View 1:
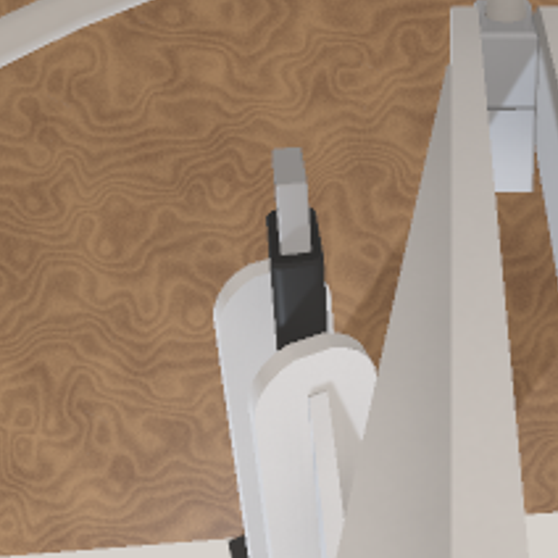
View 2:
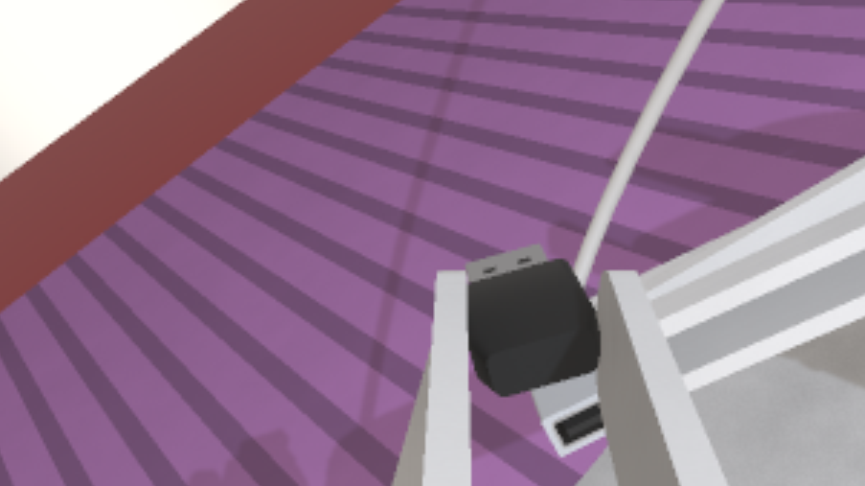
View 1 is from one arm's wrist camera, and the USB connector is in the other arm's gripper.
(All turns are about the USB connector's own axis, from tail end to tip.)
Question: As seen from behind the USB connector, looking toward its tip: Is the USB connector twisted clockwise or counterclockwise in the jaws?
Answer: counterclockwise

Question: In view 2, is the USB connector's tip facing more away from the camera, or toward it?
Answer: away

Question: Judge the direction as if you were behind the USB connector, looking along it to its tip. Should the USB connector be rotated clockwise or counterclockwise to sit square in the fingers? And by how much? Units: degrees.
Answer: clockwise, 14°

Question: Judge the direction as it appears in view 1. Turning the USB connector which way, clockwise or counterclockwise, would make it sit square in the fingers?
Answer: counterclockwise
